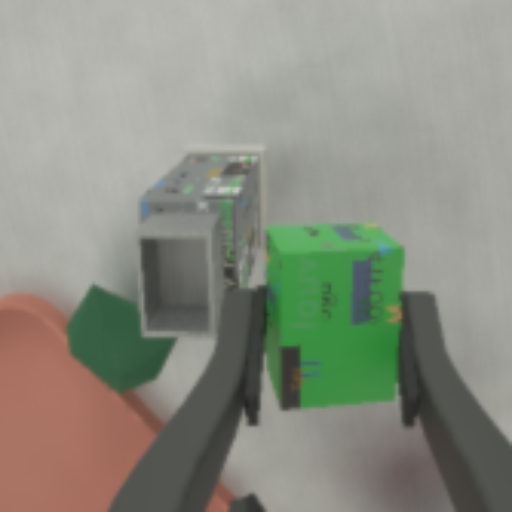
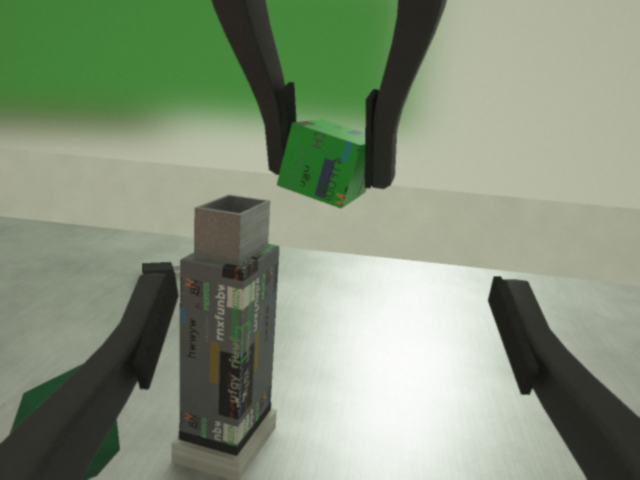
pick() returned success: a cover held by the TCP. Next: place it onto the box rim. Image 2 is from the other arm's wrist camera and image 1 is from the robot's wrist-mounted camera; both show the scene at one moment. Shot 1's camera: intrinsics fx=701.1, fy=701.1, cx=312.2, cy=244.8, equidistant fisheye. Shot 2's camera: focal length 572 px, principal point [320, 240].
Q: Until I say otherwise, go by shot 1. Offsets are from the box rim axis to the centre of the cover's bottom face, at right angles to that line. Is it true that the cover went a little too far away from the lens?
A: No
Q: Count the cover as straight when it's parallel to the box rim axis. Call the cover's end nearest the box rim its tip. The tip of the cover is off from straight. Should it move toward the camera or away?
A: toward
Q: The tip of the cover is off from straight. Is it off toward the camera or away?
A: away
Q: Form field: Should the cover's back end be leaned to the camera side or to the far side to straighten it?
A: The back end should be leaned 4° to the far side.
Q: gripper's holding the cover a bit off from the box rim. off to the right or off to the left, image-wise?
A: to the right
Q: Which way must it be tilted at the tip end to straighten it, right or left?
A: right
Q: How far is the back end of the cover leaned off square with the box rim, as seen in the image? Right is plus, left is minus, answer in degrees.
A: 11°
